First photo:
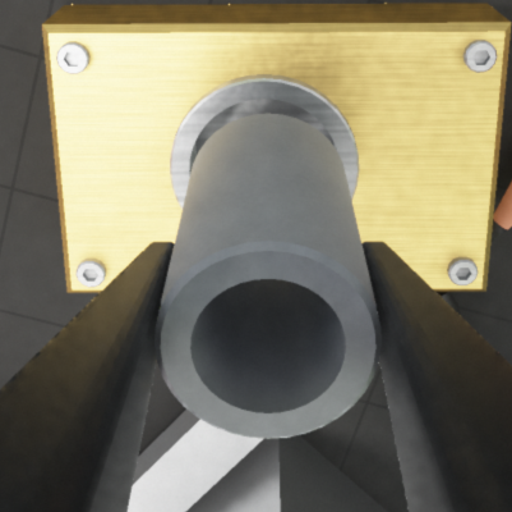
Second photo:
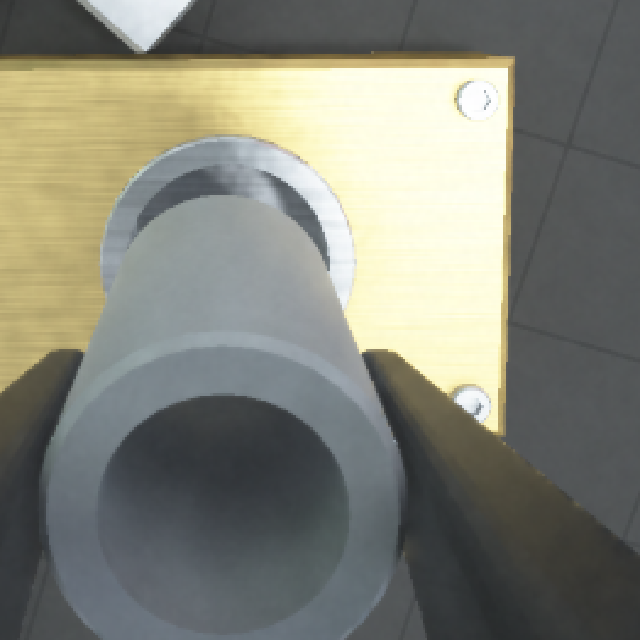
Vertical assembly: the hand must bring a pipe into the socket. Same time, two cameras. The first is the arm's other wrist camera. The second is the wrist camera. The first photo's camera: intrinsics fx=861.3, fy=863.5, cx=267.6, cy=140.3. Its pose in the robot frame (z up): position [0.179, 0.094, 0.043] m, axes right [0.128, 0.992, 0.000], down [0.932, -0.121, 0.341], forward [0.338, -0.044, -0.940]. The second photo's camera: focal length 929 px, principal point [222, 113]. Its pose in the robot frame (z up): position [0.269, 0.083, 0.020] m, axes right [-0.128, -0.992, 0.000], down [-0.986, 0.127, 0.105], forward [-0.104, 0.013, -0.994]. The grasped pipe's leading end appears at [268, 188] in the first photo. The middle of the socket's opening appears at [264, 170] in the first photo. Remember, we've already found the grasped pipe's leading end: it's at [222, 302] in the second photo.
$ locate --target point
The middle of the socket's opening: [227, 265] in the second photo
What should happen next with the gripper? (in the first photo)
Shift the pipe 0.7 mm left and 1.4 mm away from the camera. Then guide it straight in.
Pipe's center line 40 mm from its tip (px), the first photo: [268, 313]
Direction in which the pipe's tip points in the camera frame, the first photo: [0.00, -0.33, 0.94]
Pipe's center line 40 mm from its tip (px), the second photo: [222, 463]
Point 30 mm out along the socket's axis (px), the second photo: [229, 344]
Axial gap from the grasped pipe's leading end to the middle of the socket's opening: 11.5 mm
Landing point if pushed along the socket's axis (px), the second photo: [222, 275]
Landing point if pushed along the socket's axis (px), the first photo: [268, 163]
